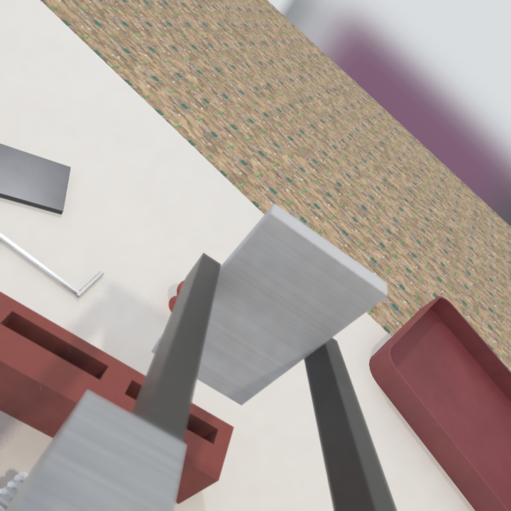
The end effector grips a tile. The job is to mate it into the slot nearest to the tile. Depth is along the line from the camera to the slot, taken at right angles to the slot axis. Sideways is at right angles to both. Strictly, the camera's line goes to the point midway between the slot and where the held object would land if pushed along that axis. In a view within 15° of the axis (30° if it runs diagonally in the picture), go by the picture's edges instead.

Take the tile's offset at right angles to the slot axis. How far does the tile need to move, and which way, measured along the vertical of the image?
4.8 mm toward the bottom
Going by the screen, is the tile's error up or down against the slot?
The error is up on the screen.
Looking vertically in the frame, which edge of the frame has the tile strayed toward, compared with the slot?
The top edge
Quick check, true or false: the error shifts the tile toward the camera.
False
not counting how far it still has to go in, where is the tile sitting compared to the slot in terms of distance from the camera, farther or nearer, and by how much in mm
farther, 4.7 mm
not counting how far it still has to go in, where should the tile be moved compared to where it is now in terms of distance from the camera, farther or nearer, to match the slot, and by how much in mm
nearer, 4.7 mm
